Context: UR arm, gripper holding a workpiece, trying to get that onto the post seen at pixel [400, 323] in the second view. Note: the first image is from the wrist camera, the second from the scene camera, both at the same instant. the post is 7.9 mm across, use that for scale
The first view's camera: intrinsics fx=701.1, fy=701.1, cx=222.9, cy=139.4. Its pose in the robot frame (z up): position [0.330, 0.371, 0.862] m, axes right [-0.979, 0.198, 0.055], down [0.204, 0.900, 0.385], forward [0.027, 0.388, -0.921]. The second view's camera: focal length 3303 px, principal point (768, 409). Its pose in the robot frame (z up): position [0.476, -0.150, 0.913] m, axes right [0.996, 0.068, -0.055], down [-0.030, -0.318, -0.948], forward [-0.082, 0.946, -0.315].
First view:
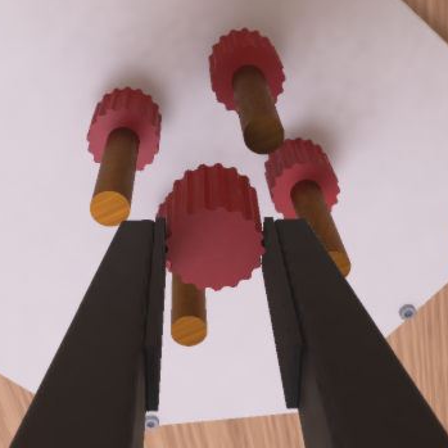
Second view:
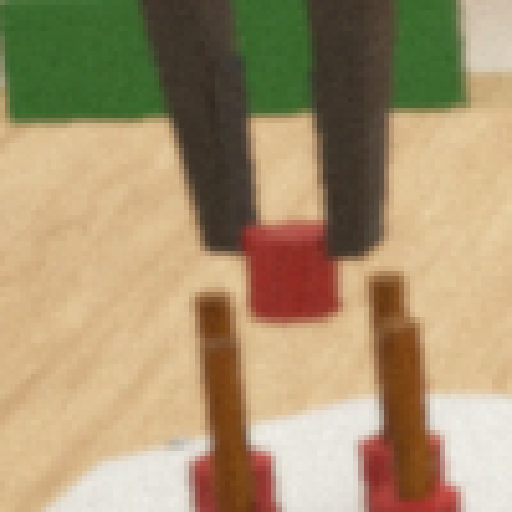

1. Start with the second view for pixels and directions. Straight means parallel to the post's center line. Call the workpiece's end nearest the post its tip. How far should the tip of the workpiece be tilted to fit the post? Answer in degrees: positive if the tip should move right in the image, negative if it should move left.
+2°
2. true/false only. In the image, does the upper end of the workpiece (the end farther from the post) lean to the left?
false
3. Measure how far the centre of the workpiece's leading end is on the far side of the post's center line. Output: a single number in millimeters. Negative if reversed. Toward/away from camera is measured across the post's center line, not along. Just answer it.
6.5
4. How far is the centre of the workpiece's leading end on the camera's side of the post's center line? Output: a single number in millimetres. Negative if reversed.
-6.5
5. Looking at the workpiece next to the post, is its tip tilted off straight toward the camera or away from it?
Its tip is tilted off toward the camera.
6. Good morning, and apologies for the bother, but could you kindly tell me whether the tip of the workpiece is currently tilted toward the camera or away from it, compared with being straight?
Toward
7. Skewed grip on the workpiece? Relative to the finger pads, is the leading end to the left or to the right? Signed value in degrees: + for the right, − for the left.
0
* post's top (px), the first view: (110, 209)
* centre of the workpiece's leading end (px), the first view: (212, 203)
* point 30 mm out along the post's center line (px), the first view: (92, 299)
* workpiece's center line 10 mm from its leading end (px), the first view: (214, 231)
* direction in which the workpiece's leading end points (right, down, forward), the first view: [-0.04, -0.43, 0.90]
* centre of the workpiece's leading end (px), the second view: (295, 313)
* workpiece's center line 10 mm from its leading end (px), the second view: (291, 261)
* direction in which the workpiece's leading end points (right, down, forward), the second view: [0.02, 0.96, 0.27]
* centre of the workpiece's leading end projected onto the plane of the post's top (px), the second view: (296, 323)
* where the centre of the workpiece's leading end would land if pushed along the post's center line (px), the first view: (212, 198)
